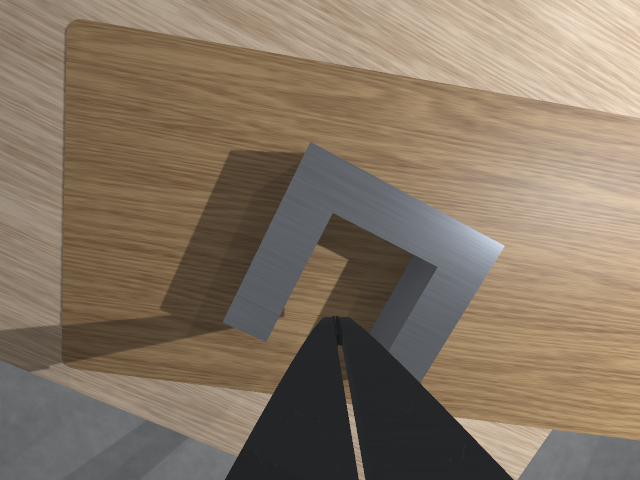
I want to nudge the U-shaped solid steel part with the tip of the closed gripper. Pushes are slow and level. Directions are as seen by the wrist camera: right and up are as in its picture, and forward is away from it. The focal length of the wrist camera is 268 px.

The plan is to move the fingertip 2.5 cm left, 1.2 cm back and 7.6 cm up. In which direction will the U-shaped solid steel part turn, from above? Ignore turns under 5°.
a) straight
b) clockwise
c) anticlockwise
b
